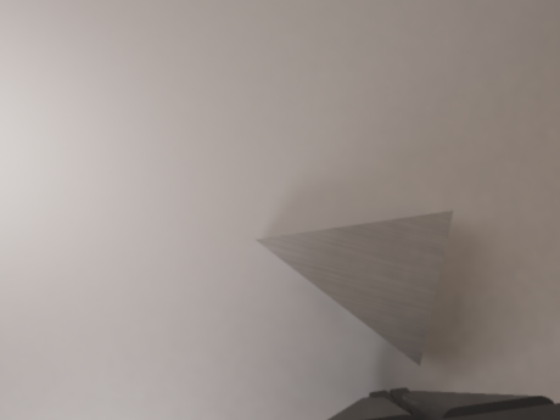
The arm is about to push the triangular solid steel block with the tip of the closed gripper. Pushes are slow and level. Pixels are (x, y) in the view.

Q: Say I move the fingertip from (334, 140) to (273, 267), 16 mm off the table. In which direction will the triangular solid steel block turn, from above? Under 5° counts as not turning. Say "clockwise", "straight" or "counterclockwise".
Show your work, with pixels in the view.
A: In the view, it goes mostly down.
The center of mass is at (369, 269).
The push's line passes left of the center of mass.
Pushing down, left of the center of mass, turns it counterclockwise.
Answer: counterclockwise
